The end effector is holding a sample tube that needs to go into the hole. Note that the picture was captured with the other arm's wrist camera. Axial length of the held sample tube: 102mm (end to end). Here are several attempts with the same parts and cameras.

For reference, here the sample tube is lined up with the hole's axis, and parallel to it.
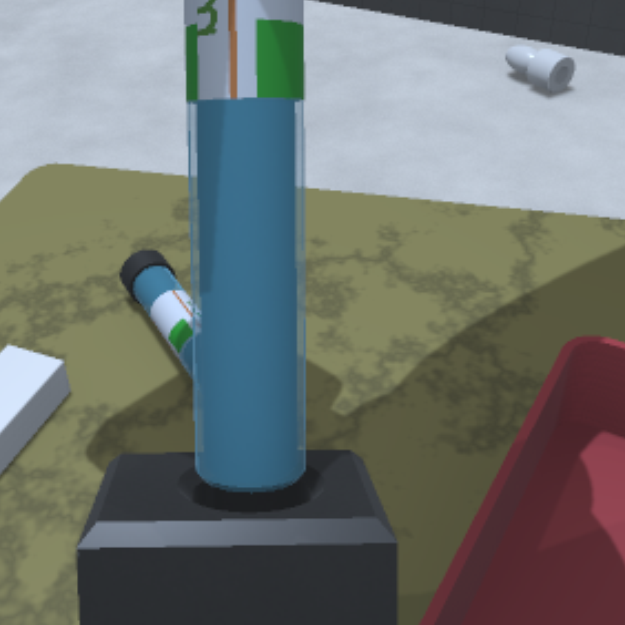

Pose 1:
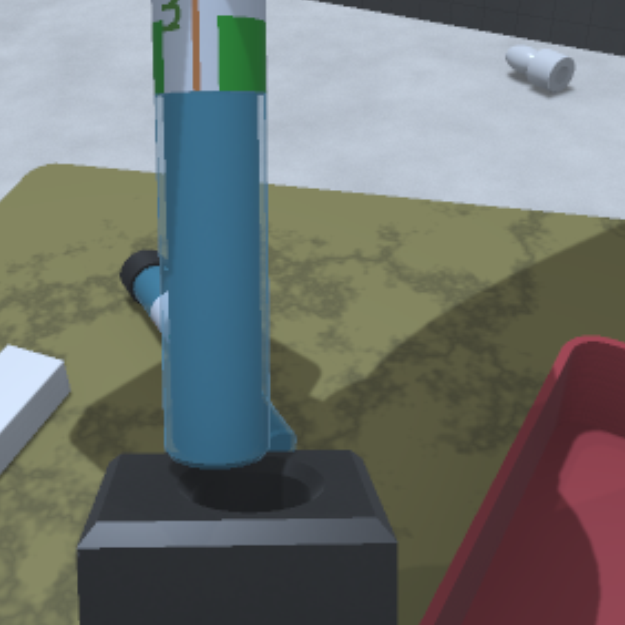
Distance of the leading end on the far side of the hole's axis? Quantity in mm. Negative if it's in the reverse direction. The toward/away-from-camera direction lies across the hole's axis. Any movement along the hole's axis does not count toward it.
5.2

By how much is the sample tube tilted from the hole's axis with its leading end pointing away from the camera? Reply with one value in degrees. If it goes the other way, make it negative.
0

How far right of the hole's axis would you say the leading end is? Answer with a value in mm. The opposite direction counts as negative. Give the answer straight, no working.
-4.6

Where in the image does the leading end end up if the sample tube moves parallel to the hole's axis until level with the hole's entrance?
(218, 468)

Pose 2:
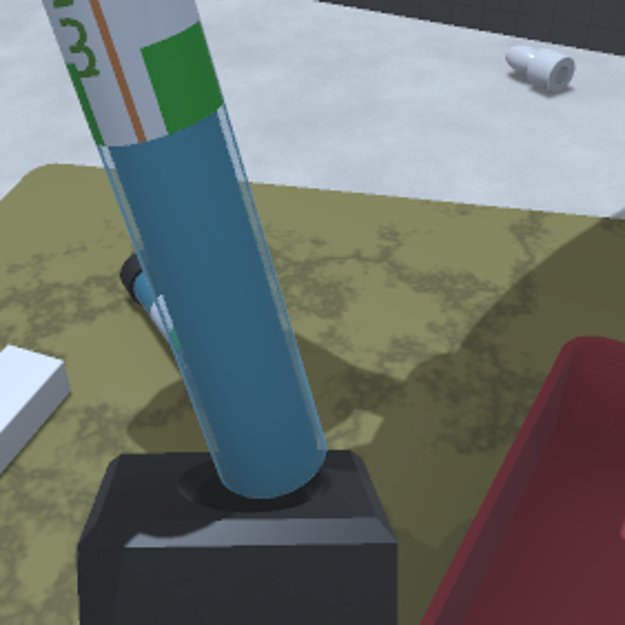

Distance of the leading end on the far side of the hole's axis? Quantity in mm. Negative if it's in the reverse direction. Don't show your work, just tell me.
-0.5

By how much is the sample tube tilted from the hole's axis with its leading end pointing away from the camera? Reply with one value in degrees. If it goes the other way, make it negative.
19

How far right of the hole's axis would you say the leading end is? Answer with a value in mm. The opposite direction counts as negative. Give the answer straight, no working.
3.2

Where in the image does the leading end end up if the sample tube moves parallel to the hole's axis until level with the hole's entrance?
(274, 482)

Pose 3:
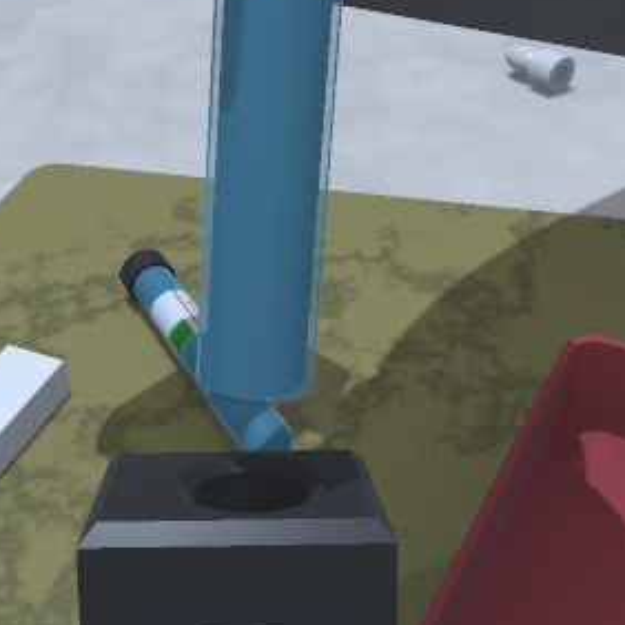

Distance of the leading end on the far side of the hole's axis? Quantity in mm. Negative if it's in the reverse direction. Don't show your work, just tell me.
-4.8

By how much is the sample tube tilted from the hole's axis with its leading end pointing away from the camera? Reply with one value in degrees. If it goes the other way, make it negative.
4

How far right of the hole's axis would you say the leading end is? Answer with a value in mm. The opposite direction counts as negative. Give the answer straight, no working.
0.6

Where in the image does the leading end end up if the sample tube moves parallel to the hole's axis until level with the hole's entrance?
(255, 495)
